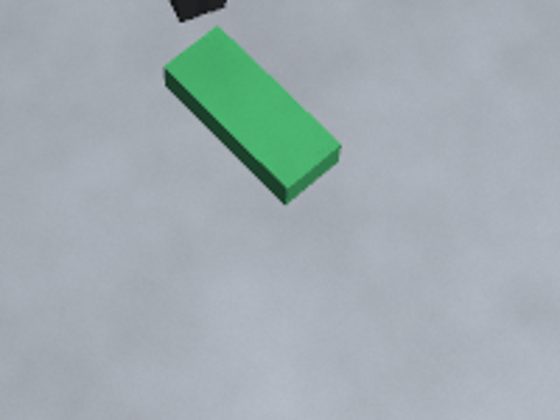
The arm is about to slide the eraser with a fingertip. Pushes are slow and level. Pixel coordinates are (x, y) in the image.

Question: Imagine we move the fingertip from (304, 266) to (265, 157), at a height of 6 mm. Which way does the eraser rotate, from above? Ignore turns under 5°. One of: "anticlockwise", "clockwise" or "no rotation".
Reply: no rotation
